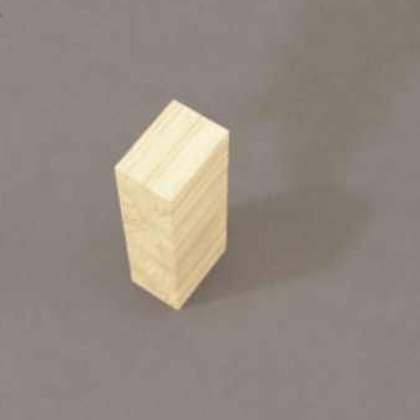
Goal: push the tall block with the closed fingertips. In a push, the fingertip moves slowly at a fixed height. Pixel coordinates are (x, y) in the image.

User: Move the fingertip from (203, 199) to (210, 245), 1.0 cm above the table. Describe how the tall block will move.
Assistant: It slides, and turns clockwise by about 20° (seen from above).
